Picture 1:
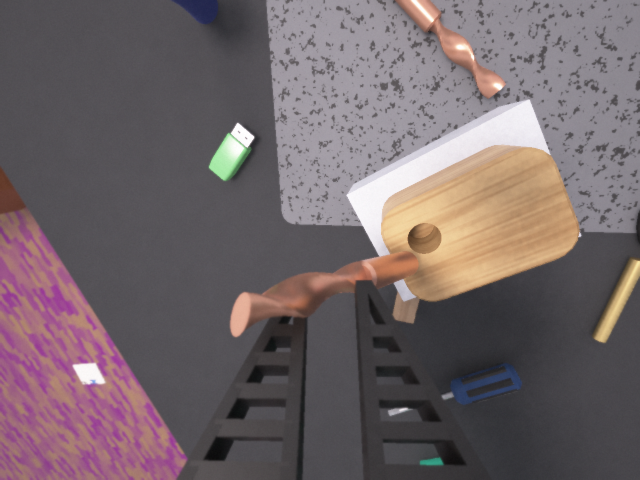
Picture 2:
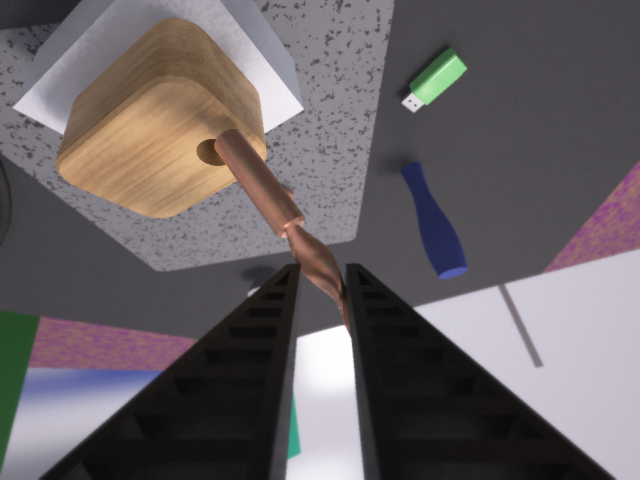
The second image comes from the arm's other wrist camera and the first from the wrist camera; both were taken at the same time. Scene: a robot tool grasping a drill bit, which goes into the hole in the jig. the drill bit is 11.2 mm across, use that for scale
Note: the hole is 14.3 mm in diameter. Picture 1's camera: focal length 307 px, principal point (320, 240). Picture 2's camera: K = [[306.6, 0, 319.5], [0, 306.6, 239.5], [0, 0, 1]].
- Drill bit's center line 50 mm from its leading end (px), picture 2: (309, 252)
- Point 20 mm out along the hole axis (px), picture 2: (216, 194)
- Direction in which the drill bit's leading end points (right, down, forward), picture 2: [-0.59, -0.79, 0.19]
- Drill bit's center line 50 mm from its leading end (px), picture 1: (345, 282)
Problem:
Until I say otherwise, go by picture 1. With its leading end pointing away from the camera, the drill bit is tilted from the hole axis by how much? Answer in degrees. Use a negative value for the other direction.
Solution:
21
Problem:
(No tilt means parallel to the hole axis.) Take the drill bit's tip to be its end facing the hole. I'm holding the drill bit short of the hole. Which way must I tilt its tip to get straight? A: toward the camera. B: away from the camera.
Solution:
A
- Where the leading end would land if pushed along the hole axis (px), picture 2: (226, 129)
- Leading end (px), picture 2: (227, 138)
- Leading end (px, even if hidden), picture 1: (406, 263)
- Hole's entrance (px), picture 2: (216, 153)
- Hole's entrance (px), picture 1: (424, 238)
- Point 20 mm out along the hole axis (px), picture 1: (430, 255)
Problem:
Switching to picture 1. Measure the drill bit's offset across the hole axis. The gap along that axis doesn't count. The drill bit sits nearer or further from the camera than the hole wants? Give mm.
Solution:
Further, 7.8 mm.
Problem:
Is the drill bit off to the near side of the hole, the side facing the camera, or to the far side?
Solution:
far
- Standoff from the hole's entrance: 4.7 mm
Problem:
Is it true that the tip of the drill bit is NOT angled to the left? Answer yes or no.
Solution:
yes
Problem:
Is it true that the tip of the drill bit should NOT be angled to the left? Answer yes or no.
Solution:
no
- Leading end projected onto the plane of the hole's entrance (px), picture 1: (406, 259)
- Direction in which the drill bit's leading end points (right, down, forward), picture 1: [0.61, -0.06, 0.79]
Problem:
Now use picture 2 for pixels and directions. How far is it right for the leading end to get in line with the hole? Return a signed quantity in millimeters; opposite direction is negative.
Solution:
-4.1
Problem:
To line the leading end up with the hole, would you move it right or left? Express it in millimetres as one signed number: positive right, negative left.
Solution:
-4.1
